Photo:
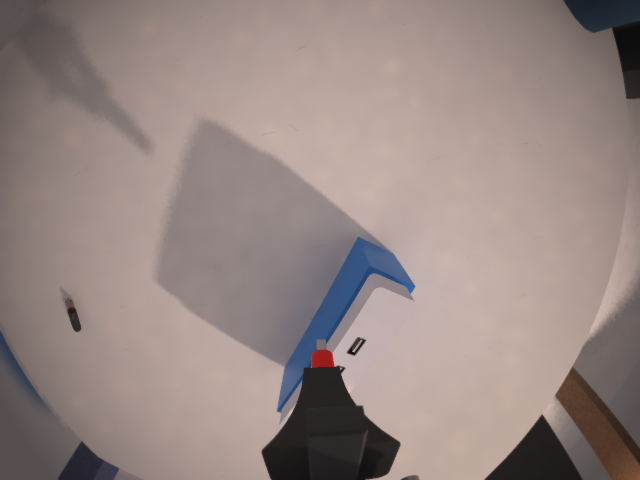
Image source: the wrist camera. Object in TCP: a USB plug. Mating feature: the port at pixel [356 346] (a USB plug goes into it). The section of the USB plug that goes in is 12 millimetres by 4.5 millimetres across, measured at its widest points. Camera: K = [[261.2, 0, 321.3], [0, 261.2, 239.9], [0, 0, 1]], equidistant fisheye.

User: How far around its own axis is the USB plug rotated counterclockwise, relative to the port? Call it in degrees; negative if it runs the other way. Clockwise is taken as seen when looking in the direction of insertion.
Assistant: 26
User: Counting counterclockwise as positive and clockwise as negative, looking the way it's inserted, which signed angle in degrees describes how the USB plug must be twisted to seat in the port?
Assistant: -26°
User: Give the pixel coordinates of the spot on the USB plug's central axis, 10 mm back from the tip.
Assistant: (322, 360)
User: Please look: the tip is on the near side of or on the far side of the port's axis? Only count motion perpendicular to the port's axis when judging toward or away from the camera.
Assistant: Near side
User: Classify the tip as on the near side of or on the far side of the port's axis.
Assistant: Near side
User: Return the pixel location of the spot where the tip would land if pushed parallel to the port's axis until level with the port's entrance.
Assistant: (321, 336)
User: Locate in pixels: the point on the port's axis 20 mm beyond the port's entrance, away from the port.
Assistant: (359, 372)
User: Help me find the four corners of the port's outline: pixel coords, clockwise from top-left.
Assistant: (357, 337), (365, 340), (354, 355), (346, 352)
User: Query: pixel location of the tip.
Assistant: (321, 349)
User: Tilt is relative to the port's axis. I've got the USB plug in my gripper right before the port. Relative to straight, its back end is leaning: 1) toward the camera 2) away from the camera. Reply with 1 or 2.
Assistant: 1
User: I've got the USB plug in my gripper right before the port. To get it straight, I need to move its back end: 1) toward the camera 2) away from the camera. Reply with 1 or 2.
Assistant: 2
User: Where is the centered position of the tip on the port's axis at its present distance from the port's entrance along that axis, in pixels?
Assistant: (358, 359)
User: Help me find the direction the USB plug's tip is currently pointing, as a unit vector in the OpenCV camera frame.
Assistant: [-0.05, -0.17, 0.98]
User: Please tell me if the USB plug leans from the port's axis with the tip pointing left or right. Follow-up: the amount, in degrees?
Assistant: 4° left
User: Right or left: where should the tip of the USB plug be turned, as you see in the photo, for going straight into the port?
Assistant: right
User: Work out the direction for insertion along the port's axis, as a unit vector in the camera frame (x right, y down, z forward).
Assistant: [0.02, -0.30, 0.95]
